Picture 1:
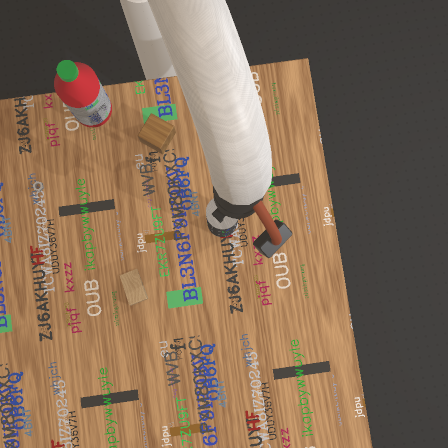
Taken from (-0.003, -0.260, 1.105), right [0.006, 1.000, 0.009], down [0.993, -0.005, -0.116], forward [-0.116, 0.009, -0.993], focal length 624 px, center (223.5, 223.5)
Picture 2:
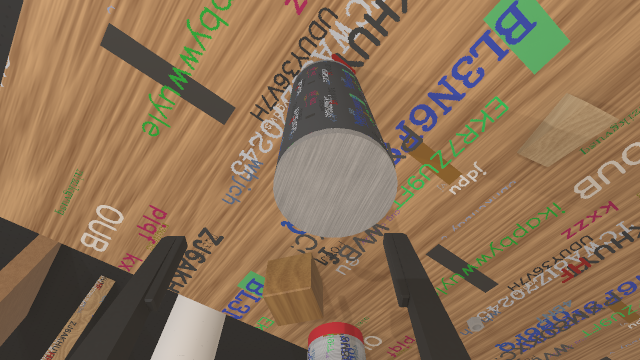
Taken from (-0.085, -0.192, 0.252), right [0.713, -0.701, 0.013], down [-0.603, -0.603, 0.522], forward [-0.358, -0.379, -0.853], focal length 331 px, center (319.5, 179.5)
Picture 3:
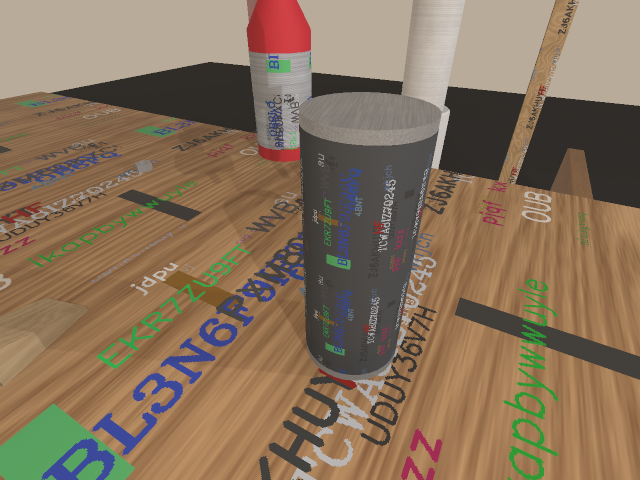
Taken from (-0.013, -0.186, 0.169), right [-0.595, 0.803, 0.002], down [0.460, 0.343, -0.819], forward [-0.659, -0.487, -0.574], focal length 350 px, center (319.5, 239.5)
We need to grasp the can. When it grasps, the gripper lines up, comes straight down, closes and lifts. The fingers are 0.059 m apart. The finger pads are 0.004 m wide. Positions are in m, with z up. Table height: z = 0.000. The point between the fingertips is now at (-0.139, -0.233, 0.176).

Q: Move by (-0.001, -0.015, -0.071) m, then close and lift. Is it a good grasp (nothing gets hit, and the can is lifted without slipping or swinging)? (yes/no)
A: no

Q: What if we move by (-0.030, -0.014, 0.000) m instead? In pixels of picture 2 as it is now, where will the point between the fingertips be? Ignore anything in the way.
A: (256, 307)

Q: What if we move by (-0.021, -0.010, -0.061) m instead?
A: (280, 188)

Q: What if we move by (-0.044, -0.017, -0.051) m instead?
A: (258, 236)

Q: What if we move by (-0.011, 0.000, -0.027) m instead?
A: (271, 207)
